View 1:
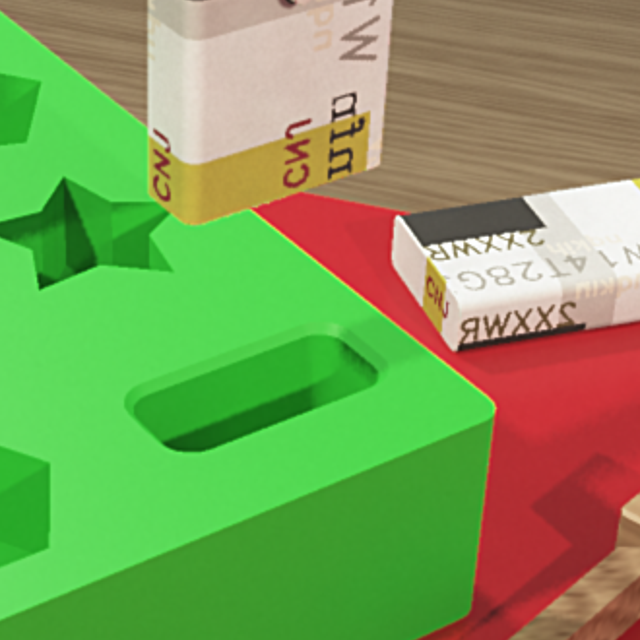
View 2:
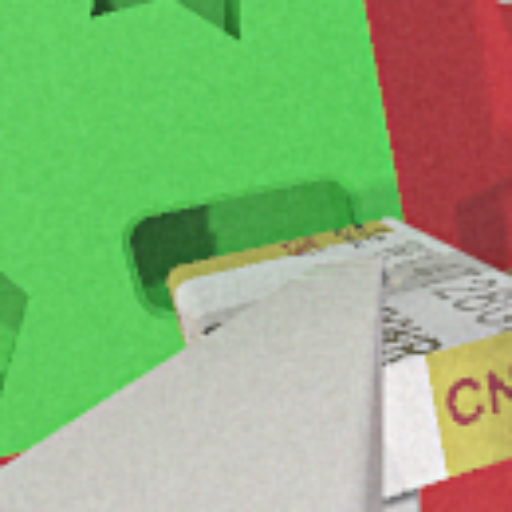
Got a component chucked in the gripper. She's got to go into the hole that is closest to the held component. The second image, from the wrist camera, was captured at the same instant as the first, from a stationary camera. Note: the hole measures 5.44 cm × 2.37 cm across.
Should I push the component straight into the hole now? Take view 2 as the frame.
Yes. It's lined up and straight, so guide it straight in.
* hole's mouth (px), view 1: (257, 384)
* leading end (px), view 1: (265, 177)
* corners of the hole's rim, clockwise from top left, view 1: (121, 396), (328, 320), (391, 372), (181, 454)
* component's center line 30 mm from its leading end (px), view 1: (270, 43)
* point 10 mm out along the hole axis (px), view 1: (259, 346)
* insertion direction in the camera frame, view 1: [0.00, 0.81, 0.59]
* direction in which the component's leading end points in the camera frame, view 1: [0.00, 0.81, 0.59]
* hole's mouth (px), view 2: (251, 245)
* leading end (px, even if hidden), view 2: (296, 282)
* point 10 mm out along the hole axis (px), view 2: (258, 252)
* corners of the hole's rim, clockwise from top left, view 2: (124, 222), (348, 175), (366, 265), (151, 318)
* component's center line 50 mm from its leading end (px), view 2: (361, 346)
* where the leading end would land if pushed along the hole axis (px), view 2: (254, 240)
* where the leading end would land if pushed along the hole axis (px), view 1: (258, 380)
